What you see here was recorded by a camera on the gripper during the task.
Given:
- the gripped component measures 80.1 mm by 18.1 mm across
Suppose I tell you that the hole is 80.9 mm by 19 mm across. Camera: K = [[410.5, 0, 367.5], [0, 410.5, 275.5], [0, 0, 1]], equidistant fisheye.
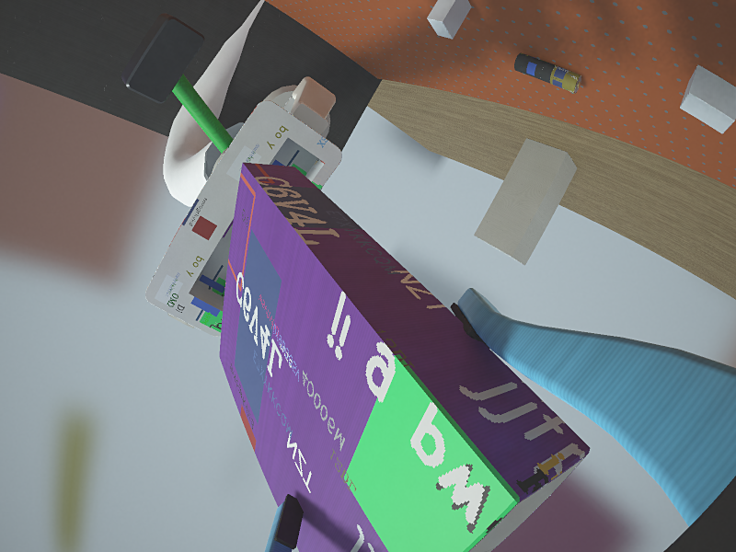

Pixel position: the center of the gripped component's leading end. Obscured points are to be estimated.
(250, 270)
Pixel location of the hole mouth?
(252, 229)
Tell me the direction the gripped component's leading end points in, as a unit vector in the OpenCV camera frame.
[-0.48, -0.52, 0.71]
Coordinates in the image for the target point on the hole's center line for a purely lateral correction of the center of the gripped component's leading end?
(252, 253)
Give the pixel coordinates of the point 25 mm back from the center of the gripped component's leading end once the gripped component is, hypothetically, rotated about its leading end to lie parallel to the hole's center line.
(250, 301)
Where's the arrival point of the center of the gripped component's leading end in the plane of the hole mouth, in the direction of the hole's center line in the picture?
(250, 244)
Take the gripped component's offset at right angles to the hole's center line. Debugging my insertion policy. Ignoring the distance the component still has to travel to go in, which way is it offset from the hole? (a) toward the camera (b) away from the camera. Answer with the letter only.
b
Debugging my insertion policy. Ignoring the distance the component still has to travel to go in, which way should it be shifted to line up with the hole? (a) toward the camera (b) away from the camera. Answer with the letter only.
a
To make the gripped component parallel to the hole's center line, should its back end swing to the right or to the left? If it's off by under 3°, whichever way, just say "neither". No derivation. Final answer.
left
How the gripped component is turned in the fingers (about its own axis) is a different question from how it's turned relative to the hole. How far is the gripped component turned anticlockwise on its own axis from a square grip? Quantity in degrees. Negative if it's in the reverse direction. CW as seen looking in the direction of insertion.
25
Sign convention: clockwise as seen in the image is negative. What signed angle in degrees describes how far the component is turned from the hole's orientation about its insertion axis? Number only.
25
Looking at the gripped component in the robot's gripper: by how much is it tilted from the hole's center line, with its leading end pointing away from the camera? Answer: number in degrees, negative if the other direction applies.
-9
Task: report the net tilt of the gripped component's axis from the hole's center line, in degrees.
17
